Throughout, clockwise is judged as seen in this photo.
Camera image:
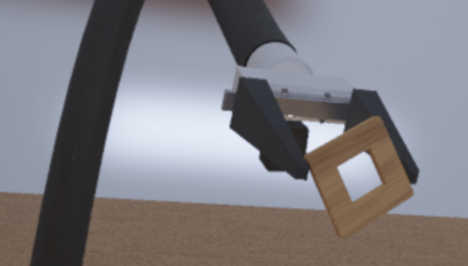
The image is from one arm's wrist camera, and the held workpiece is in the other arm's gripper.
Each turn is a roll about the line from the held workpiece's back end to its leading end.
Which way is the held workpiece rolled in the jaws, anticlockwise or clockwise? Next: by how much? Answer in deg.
anticlockwise, 30 degrees

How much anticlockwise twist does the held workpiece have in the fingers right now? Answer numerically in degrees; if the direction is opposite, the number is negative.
+30
